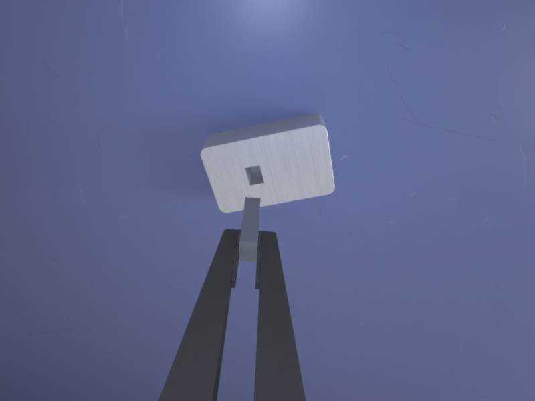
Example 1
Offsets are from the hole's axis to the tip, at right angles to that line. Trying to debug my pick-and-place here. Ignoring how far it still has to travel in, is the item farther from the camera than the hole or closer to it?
Farther

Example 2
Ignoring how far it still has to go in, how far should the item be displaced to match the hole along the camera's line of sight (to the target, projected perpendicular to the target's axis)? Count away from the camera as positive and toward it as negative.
-2.0 mm

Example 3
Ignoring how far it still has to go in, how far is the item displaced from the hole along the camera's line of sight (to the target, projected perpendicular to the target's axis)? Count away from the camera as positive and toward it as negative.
+2.0 mm

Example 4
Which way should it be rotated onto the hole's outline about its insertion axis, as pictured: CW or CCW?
CCW
